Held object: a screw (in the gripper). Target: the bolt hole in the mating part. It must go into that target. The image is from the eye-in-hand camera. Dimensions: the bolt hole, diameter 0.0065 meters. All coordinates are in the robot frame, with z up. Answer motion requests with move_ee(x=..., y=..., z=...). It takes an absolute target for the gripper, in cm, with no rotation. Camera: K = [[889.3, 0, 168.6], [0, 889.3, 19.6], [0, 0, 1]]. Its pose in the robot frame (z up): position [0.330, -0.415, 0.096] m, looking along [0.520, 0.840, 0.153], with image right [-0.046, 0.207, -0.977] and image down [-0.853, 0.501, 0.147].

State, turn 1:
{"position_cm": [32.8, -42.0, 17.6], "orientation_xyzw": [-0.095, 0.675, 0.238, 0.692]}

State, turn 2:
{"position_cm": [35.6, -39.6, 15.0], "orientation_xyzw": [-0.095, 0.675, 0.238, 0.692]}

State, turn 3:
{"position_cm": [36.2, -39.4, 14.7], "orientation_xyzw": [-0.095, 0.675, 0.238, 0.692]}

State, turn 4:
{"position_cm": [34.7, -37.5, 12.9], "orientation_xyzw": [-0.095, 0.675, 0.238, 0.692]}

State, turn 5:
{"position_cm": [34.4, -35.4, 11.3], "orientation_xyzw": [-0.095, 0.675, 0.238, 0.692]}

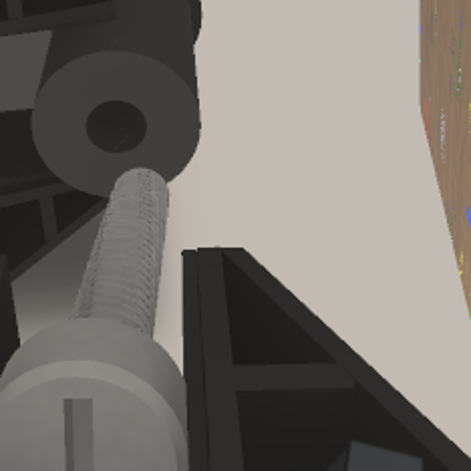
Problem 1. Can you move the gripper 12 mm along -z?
move_ee(x=34.4, y=-35.4, z=10.1)
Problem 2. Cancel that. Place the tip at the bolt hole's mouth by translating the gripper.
move_ee(x=35.2, y=-35.3, z=11.6)
